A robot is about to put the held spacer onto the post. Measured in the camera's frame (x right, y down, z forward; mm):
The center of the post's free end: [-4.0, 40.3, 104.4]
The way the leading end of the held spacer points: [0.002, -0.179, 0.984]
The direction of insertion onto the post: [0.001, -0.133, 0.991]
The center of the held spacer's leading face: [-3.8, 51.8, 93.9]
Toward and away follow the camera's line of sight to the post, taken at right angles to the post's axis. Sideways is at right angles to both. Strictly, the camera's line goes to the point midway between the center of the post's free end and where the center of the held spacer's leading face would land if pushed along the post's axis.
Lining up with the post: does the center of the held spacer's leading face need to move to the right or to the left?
left
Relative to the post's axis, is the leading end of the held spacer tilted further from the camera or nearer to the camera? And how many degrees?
3° nearer
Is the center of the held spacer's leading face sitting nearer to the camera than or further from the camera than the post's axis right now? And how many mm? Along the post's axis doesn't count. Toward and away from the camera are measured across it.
10 mm further
